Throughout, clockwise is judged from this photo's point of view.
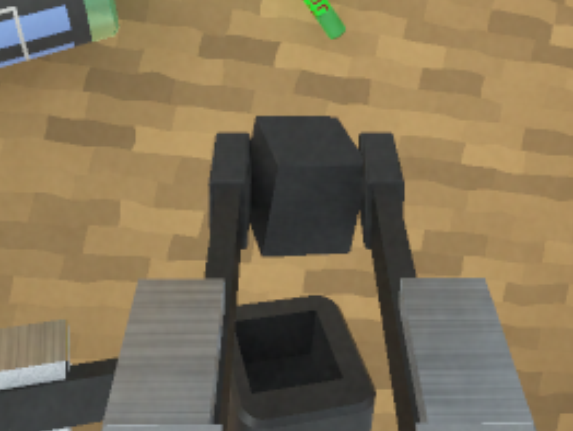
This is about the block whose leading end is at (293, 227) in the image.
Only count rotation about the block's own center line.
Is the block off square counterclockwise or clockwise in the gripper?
counterclockwise
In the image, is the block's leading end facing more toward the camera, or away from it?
away
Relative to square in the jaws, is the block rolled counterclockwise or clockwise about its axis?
counterclockwise
